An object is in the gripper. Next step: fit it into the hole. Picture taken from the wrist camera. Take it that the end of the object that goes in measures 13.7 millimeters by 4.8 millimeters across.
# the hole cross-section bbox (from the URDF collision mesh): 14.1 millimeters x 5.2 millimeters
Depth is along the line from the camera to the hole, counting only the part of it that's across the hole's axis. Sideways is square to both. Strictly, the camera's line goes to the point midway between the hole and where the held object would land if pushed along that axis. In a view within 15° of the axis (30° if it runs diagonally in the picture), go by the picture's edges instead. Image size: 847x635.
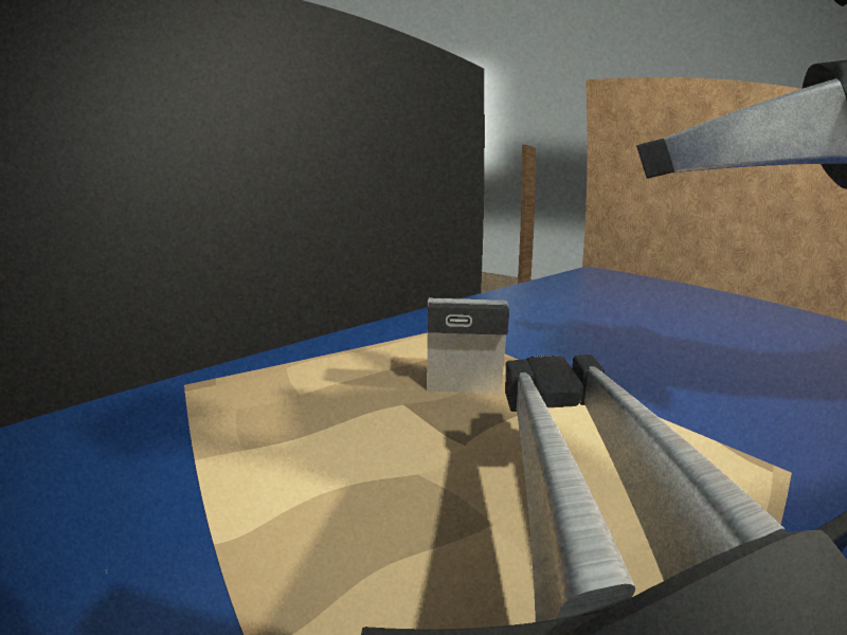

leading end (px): [542, 360]
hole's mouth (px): [458, 320]
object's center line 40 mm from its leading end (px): [558, 391]
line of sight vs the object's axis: 21 degrees
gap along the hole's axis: 49.9 mm
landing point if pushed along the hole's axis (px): [525, 329]
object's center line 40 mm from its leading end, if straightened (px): [562, 397]

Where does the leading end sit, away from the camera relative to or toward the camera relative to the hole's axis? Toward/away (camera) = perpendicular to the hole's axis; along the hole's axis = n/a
away

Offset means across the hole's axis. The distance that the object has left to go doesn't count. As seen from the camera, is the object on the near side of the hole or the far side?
far

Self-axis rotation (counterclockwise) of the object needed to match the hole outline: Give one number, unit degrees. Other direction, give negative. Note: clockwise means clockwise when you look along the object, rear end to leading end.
-5

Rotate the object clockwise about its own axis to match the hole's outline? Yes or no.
yes

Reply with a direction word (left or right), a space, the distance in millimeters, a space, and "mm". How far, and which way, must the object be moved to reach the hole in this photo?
left 37.6 mm

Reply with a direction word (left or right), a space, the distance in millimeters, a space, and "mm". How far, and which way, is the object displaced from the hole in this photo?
right 37.6 mm

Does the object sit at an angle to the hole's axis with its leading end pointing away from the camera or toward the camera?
away

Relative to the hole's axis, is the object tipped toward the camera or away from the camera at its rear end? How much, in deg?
toward, 5 degrees
